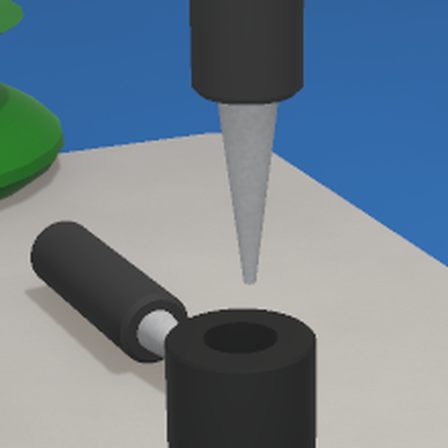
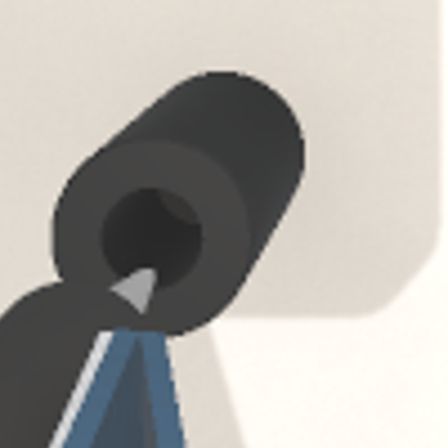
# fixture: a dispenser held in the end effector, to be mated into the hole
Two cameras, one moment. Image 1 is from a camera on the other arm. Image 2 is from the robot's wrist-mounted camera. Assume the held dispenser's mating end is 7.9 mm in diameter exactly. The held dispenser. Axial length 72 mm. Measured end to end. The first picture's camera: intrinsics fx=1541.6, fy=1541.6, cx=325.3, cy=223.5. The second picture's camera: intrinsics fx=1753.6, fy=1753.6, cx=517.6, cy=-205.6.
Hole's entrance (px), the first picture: [240, 337]
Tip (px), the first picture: [249, 282]
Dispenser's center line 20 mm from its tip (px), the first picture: [248, 135]
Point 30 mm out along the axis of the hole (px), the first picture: [237, 121]
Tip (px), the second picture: [146, 276]
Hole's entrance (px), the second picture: [151, 238]
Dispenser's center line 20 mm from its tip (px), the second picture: [93, 342]
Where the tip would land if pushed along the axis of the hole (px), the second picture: [165, 251]
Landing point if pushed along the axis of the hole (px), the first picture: [250, 341]
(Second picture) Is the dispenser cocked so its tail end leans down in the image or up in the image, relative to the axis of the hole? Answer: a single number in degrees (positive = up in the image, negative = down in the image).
0
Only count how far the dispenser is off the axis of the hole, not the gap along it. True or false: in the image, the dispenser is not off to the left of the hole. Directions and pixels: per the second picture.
True
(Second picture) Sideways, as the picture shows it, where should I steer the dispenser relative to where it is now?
Further left
